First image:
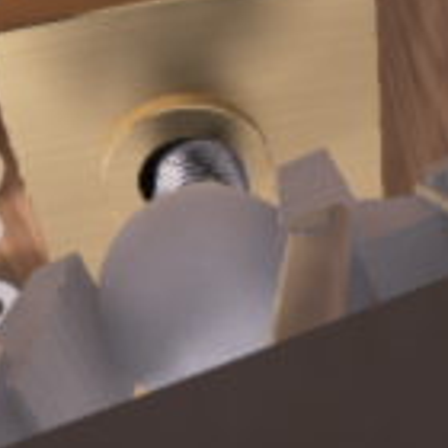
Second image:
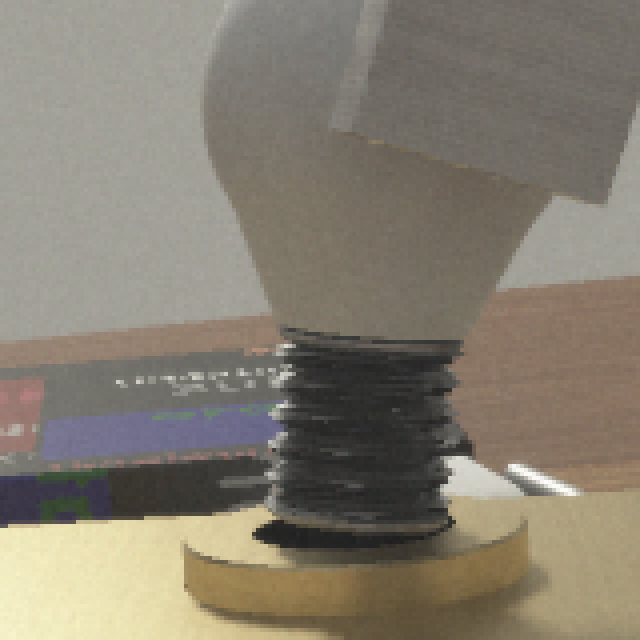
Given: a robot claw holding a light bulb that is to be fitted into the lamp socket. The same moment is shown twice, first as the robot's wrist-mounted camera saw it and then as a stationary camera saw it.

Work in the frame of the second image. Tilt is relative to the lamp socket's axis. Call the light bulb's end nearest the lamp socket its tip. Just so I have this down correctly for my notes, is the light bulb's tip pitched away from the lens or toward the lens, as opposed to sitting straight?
Toward
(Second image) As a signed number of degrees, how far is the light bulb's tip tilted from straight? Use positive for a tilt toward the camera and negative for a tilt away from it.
+2.3°
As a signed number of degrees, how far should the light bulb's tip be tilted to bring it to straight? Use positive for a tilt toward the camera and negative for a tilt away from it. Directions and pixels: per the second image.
-2.3°
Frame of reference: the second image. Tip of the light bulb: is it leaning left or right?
Left.
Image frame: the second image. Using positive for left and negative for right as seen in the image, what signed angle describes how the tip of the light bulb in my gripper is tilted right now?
8.5°
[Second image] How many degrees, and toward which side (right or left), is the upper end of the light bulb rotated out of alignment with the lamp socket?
8.5° to the right
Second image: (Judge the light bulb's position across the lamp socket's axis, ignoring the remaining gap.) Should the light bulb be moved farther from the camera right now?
Yes
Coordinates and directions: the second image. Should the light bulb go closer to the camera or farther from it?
Farther
